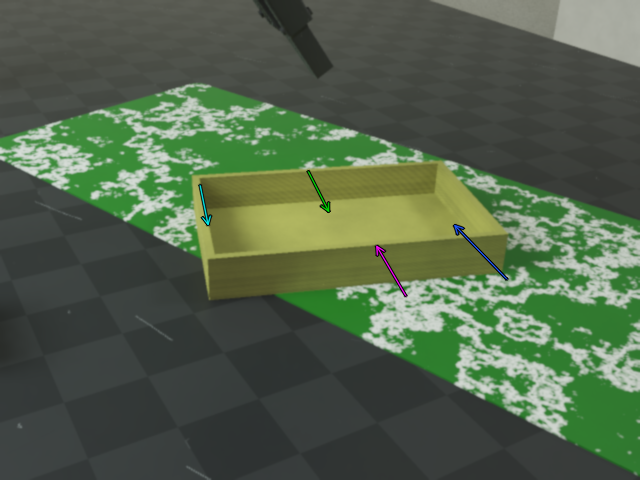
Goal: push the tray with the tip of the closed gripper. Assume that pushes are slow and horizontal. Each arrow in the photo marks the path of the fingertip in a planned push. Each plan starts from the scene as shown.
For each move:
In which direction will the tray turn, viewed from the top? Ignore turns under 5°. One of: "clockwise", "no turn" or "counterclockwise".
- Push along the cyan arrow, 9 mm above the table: counterclockwise
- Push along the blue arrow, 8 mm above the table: counterclockwise
